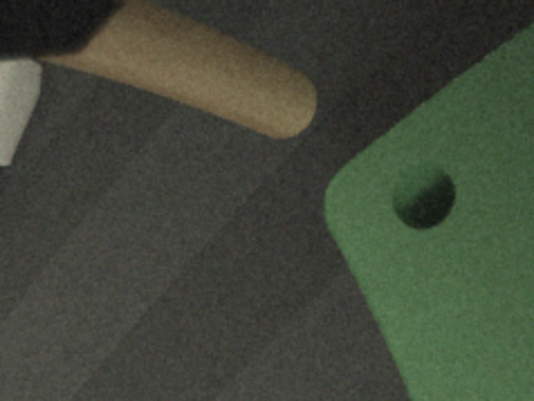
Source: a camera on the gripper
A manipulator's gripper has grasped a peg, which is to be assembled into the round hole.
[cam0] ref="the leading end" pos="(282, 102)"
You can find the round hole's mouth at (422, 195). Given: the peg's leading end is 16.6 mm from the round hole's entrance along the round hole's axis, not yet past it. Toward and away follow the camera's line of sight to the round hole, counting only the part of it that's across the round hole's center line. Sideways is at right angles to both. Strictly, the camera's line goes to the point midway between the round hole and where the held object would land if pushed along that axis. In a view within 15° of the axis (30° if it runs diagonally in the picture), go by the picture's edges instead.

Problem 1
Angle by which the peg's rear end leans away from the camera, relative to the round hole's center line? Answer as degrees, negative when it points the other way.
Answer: -8

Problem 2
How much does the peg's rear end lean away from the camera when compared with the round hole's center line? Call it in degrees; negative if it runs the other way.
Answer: -8

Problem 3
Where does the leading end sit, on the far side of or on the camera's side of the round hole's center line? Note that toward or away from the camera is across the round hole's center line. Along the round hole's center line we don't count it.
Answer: far side

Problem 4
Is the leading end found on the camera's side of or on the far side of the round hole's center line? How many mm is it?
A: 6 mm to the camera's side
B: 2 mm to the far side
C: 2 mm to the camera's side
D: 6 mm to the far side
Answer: D
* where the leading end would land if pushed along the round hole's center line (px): (389, 162)
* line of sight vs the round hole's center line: 38°

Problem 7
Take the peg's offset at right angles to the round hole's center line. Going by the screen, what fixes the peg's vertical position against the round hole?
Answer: Bring it lower

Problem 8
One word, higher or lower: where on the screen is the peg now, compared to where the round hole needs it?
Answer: higher
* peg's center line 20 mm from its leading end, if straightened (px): (103, 26)
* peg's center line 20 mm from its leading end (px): (121, 37)
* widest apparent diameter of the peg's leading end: 72 px
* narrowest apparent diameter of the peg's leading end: 65 px
